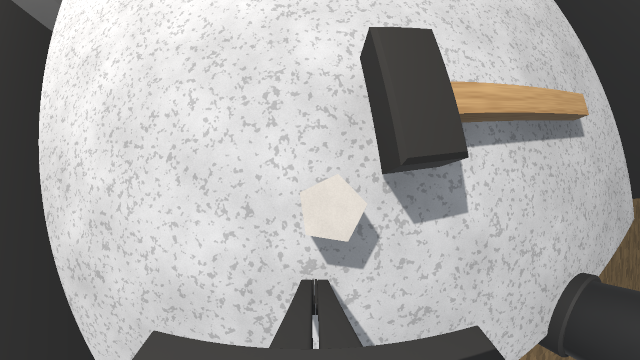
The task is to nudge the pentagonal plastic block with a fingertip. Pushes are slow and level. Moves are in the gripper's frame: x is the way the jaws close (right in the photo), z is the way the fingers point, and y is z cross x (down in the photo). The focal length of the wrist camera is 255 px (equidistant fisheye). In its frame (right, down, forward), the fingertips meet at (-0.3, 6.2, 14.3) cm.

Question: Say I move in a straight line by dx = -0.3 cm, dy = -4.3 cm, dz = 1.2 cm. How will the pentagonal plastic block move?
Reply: It slides, and turns clockwise by about 25° (seen from above).

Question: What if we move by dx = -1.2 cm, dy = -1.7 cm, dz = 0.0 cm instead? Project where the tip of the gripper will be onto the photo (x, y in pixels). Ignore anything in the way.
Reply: (292, 259)

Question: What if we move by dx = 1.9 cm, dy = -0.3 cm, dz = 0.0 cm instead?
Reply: (346, 279)

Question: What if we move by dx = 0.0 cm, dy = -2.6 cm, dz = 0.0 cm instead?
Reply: (314, 245)
